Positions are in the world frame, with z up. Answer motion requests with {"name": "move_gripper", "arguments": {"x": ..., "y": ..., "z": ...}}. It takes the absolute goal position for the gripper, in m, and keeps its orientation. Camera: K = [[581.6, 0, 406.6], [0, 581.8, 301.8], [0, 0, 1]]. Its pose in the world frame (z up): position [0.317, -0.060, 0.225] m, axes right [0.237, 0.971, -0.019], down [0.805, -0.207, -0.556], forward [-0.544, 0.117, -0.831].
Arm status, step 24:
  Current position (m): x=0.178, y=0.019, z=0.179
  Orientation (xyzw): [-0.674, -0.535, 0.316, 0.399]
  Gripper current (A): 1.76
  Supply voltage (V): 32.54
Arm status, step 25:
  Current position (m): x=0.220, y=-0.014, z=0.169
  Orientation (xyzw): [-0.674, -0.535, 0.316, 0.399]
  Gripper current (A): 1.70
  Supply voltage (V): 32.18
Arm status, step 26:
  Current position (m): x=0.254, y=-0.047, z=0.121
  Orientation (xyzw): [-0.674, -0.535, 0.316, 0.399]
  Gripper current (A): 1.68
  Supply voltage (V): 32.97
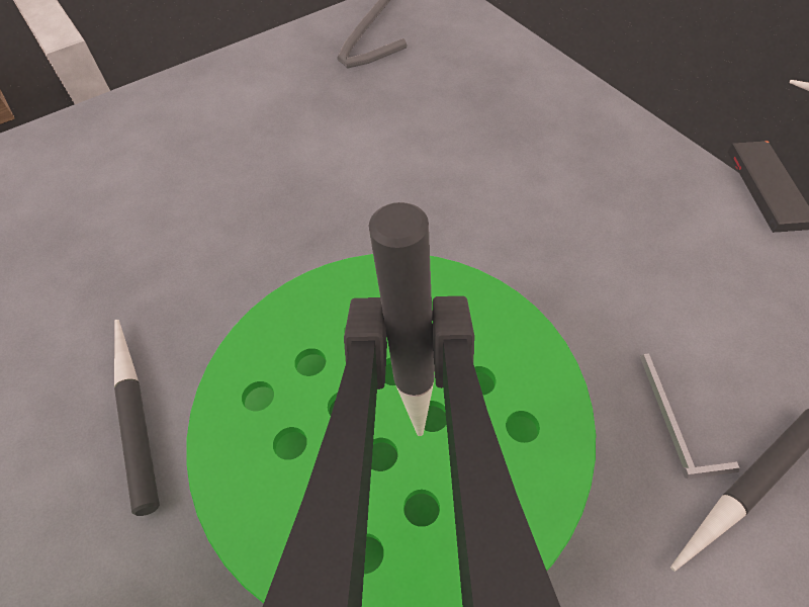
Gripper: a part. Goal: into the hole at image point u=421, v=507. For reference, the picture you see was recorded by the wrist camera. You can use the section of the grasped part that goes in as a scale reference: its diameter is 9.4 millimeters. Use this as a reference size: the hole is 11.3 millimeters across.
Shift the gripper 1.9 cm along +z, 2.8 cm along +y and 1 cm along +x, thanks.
{"name": "move_gripper", "arguments": {"x": 0.264, "y": -0.019, "z": 0.140}}
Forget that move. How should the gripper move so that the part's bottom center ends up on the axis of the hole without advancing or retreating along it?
{"name": "move_gripper", "arguments": {"x": 0.268, "y": -0.050, "z": 0.121}}
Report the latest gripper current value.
1.68 A
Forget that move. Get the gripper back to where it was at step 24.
{"name": "move_gripper", "arguments": {"x": 0.178, "y": 0.019, "z": 0.179}}
